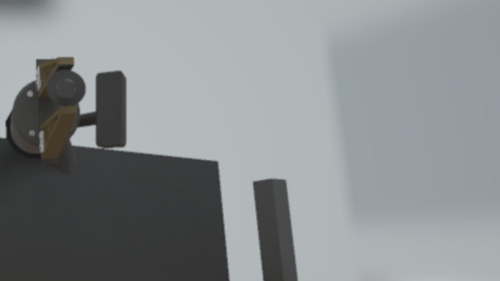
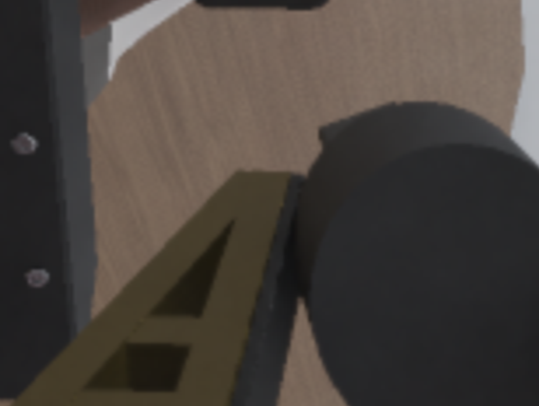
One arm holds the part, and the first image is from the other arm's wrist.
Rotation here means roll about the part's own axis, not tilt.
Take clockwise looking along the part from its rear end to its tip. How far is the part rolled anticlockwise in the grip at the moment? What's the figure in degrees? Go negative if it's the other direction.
19

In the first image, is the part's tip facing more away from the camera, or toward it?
toward
